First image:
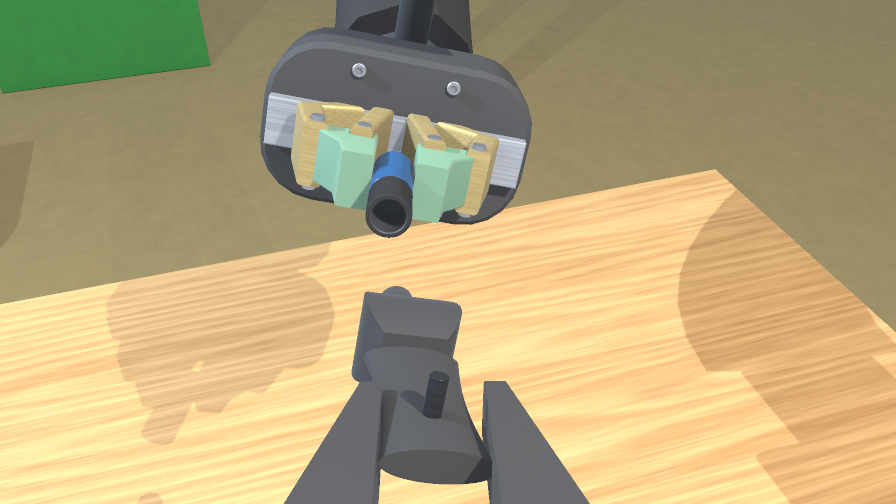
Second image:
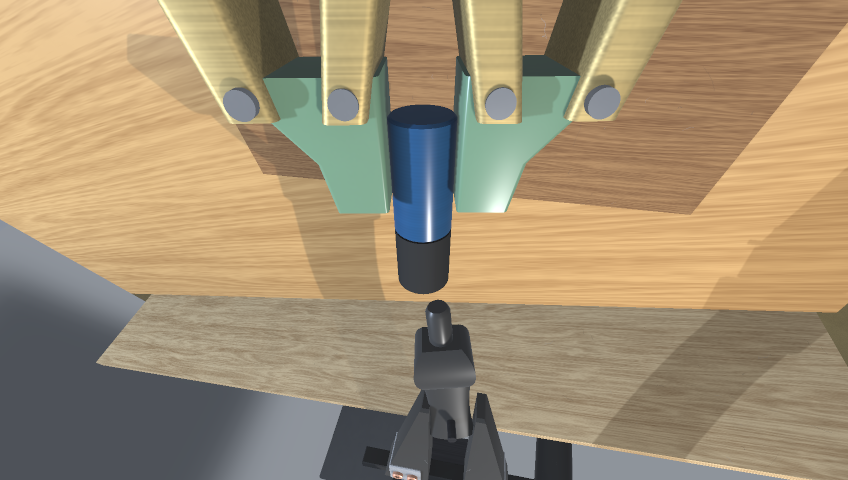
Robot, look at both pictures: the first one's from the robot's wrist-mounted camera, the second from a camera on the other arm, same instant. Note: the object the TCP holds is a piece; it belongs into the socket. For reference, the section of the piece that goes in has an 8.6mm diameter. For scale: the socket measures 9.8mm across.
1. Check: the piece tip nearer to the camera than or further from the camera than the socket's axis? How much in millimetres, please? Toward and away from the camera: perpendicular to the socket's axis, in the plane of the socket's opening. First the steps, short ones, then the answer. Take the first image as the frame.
The first image: leading end at [395, 299], socket at [388, 216]
The second image: leading end at [437, 306], socket at [423, 276]
Let g be the gap along the axis, d the offset away from the first image's camera, and s the offset to the right in the first image
s ≈ 3.4 mm
In the first image it looks 20.7 mm out along the axis: 0.37 g + 0.93 d - 0.02 s = 20.7
In the second image it looks 10.0 mm out along the axis: 0.72 g - 0.69 d + 0.07 s = 10.0
Solving: g = 25.3 mm, d = 12.3 mm
So: 12.3 mm further
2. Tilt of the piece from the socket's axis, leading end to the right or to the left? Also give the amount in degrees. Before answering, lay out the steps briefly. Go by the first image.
Leading end at [395, 299]
50 mm back along its center line: [419, 392]
If it were straight, that would be at [388, 415]
The difference has a component of 29.7 px to the right
At about 5.08 px/mm, that's 29.7 / 5.08 = 5.8 mm
Its rear end leans asin(5.8 / 50) = 7° that way, so its leading end points to the left
So: 7 degrees left
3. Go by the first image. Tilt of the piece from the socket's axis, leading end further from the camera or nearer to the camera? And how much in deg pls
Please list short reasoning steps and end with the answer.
Leading end at [395, 299]
50 mm back along its center line: [419, 392]
If it were straight, that would be at [388, 415]
The difference has a component of 23.0 px nearer to the camera
At about 4.26 px/mm, that's 23.0 / 4.26 = 5.4 mm
Its rear end leans asin(5.4 / 50) = 6° that way, so its leading end points further from the camera
So: 6 degrees further
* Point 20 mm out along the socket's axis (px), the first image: [386, 245]
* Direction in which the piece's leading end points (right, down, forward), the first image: [-0.16, -0.31, 0.94]
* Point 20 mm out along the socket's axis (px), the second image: [423, 325]
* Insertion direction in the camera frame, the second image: [0.00, -0.79, -0.61]
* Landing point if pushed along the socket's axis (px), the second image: [439, 247]
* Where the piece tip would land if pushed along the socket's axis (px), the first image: [397, 257]
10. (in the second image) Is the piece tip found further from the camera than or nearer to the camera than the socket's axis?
Further
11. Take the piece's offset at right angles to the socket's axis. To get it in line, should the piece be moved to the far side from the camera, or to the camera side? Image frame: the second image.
To the camera side, 12.1 mm.
